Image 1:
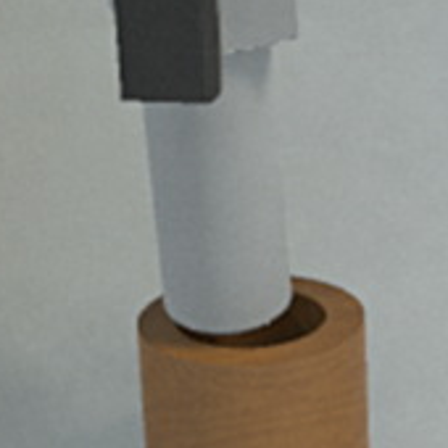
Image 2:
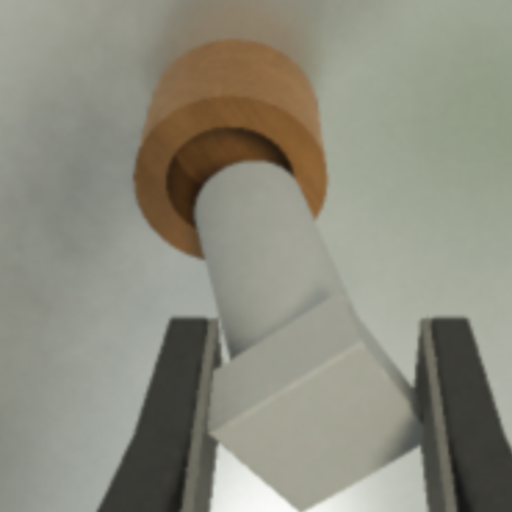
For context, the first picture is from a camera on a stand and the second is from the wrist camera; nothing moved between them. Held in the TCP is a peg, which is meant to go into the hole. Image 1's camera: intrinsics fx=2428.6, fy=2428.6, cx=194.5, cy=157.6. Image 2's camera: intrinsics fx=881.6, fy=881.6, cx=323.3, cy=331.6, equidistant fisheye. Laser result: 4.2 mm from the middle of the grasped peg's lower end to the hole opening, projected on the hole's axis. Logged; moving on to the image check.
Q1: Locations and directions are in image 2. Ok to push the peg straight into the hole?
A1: No. Tilt the peg's back end 10 degrees left, pivoting on its tip. Move the peg 0.39 cm left and 0.27 cm to the near side. Then push it straight in.
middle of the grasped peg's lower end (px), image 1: (228, 303)
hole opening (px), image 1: (250, 317)
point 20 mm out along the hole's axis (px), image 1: (245, 213)
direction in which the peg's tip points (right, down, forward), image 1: [0.09, 0.87, 0.49]
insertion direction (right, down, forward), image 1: [0.05, 0.94, 0.33]
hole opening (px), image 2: (230, 184)
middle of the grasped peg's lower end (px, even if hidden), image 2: (248, 206)
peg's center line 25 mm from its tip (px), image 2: (271, 273)
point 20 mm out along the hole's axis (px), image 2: (227, 237)
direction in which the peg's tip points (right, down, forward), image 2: [-0.24, -0.61, 0.75]
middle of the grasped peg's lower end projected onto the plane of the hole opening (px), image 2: (248, 195)
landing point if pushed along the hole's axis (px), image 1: (229, 324)
